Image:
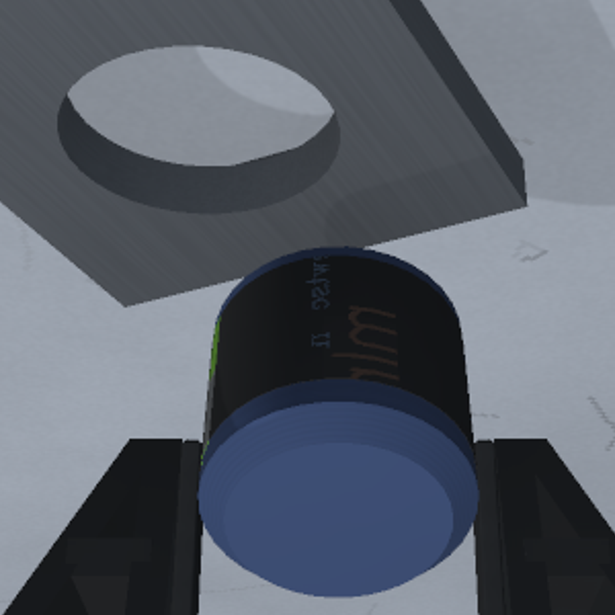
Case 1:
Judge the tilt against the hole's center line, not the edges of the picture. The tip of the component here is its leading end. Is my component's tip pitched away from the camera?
Yes.

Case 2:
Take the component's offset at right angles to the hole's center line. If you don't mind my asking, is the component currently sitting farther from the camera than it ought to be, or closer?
farther

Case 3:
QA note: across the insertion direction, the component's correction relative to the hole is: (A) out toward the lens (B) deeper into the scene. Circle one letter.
A

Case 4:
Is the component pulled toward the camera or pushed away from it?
pushed

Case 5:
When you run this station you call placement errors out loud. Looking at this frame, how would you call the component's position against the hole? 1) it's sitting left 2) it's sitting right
2

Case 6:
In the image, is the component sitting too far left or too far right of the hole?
Right

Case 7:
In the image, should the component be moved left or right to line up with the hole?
Left
